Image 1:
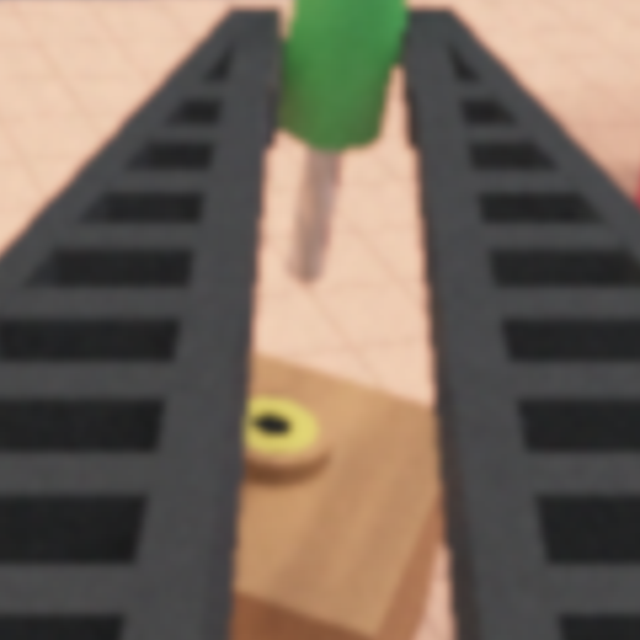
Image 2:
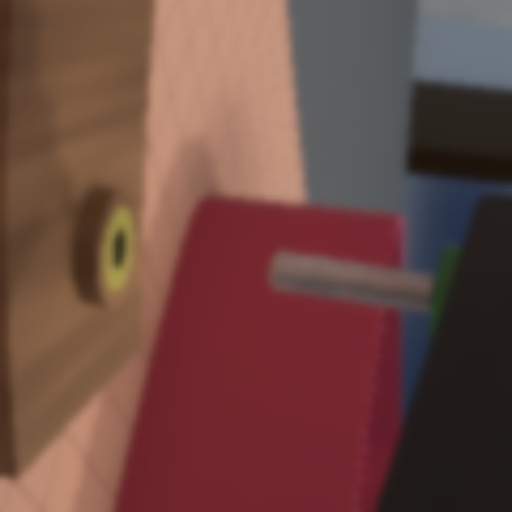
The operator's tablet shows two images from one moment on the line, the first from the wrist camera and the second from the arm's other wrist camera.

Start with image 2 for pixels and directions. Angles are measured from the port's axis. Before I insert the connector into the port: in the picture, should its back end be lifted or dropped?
Lifted

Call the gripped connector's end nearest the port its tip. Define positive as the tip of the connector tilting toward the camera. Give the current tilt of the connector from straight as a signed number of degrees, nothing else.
-4
